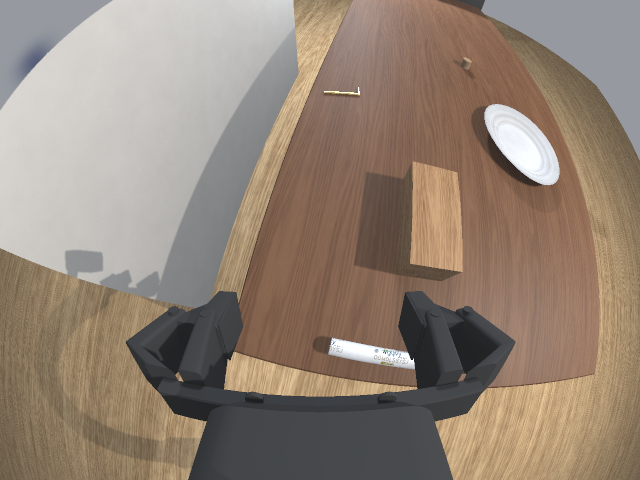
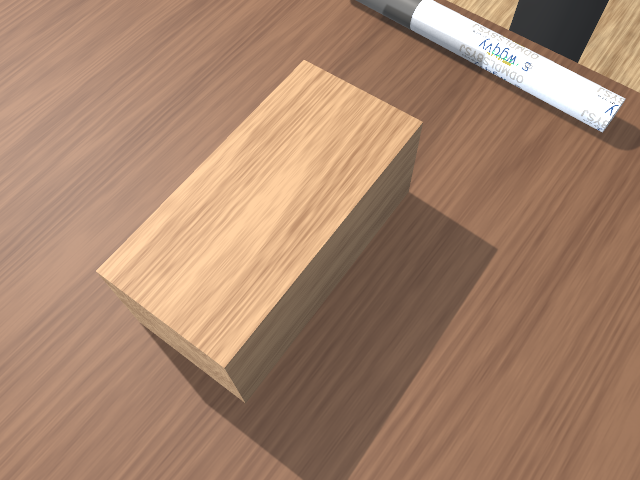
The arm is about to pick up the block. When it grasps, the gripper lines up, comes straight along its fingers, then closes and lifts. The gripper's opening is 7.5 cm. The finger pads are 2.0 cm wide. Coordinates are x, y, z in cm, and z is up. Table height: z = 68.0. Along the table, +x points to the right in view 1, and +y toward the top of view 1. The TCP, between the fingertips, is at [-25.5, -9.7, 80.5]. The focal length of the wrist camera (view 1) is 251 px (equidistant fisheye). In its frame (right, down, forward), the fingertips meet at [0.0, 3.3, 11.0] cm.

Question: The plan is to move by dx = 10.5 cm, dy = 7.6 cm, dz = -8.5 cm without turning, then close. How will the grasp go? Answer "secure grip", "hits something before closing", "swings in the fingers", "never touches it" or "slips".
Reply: secure grip

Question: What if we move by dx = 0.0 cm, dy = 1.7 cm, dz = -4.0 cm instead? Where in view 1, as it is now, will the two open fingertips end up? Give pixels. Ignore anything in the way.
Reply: [260, 287] and [380, 287]

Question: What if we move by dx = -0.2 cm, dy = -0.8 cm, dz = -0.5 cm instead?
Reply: [238, 326] and [394, 326]

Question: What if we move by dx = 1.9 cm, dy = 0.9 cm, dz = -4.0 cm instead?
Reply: [291, 301] and [409, 298]

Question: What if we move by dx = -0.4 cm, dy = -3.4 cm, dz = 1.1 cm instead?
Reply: [221, 383] and [401, 386]
